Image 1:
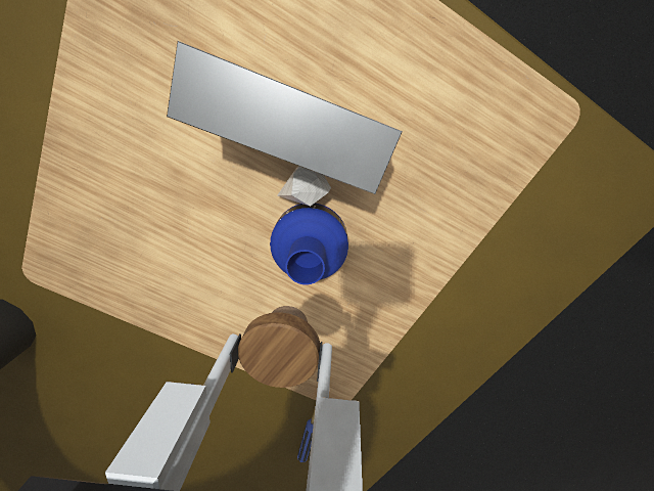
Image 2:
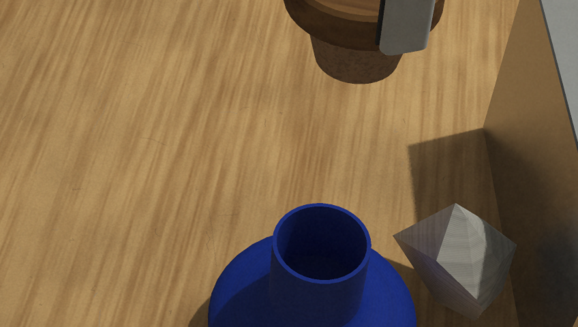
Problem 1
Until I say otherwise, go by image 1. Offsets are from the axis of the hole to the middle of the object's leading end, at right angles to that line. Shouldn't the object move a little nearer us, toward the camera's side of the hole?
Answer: No
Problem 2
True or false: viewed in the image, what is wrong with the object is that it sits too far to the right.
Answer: False
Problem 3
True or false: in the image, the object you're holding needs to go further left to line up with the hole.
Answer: False
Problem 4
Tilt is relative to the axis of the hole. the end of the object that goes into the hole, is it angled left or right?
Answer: right
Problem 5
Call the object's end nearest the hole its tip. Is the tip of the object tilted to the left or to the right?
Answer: The tip is tilted to the right.
